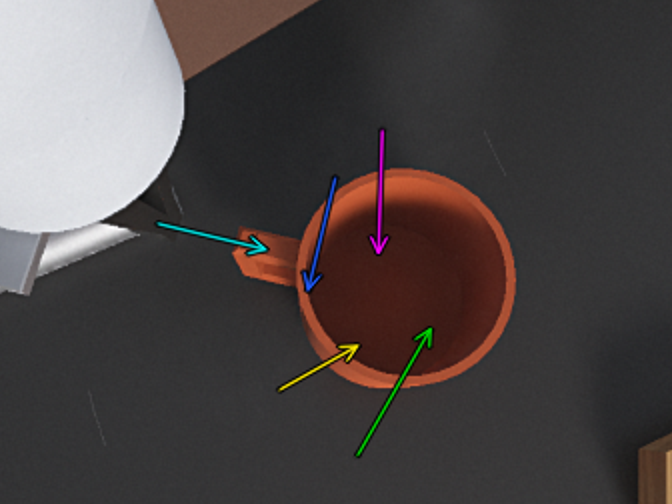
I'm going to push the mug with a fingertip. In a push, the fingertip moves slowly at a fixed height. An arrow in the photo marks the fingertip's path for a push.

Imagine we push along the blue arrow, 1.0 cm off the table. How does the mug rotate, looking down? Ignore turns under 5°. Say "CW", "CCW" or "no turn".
CCW
